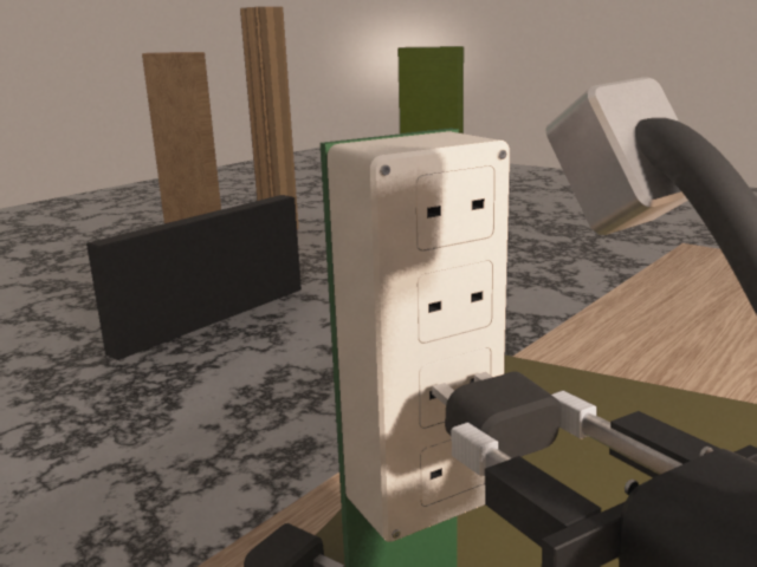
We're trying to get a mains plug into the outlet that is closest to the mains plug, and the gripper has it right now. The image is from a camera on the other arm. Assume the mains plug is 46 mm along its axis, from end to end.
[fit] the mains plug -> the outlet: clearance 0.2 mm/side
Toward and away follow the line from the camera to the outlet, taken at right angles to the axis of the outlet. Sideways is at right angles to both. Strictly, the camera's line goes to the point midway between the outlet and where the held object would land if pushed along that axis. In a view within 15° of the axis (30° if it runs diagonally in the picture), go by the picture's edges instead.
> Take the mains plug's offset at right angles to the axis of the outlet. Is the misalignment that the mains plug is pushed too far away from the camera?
No

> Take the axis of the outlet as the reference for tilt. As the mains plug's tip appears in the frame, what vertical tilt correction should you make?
Tip tilted down

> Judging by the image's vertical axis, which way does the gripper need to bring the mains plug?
Down
